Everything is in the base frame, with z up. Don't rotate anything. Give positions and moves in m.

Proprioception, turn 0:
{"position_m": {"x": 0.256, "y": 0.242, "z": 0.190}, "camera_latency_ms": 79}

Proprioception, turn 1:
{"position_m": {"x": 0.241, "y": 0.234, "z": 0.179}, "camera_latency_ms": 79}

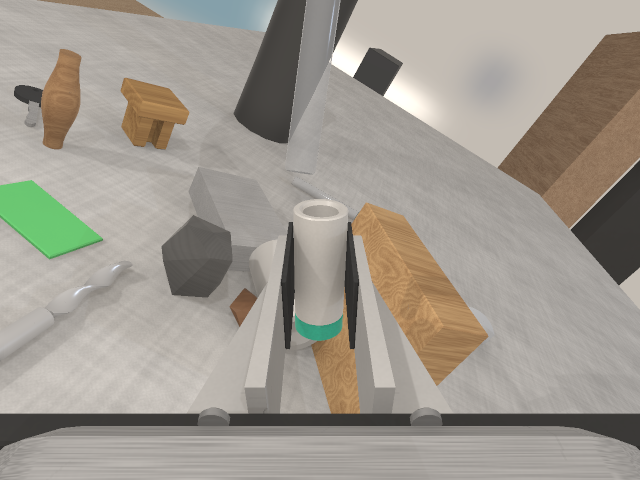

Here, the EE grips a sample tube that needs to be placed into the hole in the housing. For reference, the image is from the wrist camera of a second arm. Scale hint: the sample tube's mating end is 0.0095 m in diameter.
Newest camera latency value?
79 ms
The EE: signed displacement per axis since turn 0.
{"x": -0.015, "y": -0.008, "z": -0.011}
